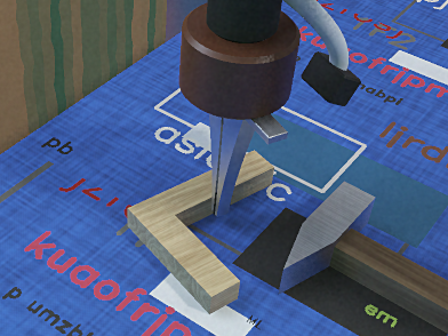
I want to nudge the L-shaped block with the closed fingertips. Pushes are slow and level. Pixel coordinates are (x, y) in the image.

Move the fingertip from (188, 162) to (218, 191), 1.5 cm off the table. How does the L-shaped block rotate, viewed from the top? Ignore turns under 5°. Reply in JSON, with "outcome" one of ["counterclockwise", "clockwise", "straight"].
{"outcome": "clockwise"}
